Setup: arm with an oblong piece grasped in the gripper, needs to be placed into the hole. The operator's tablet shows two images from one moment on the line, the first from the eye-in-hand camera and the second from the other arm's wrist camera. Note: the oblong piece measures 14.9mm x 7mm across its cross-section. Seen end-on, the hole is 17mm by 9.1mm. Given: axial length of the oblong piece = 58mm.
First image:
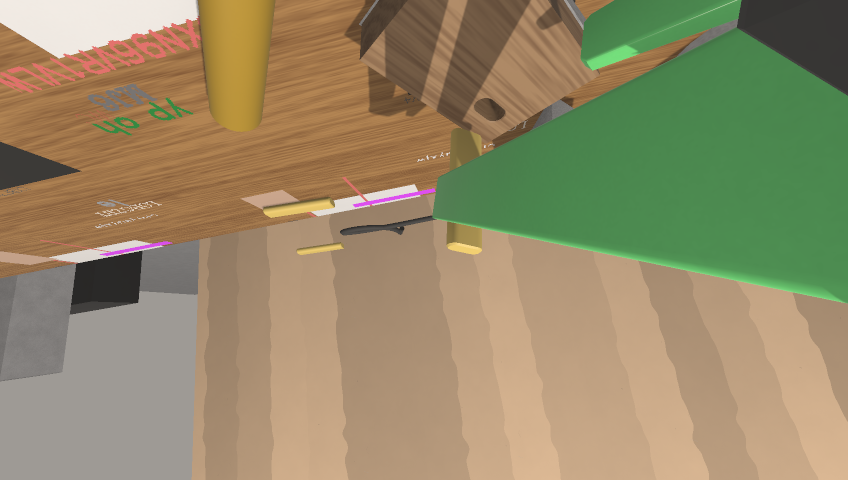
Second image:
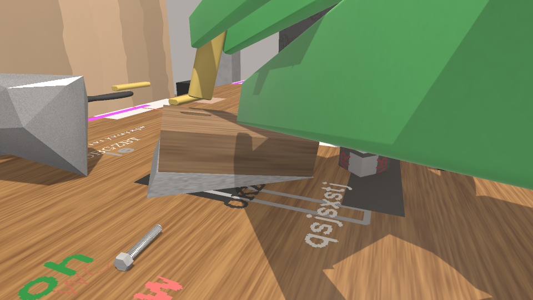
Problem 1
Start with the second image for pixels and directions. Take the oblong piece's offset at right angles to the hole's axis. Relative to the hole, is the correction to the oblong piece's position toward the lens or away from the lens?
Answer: Toward the lens

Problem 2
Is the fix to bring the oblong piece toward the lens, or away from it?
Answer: Toward the lens, 13 mm.

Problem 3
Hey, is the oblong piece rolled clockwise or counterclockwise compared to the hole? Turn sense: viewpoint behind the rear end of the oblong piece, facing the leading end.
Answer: counterclockwise

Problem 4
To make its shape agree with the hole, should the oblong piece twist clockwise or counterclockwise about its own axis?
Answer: clockwise

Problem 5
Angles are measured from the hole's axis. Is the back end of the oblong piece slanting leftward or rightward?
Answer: It slants rightward.

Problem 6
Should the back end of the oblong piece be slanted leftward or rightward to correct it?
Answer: It should be slanted leftward.
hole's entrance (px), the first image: (489, 110)
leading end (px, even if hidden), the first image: (466, 134)
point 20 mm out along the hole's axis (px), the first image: (494, 147)
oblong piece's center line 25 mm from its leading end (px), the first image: (465, 179)
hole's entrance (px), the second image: (196, 113)
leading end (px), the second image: (199, 98)
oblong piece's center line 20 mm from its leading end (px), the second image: (206, 64)
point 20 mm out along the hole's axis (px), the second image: (199, 77)
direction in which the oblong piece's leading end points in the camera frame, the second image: [-0.25, 0.94, 0.23]
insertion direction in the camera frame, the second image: [-0.16, 0.94, 0.29]
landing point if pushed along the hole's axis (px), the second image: (198, 109)
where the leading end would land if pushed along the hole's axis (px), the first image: (465, 122)
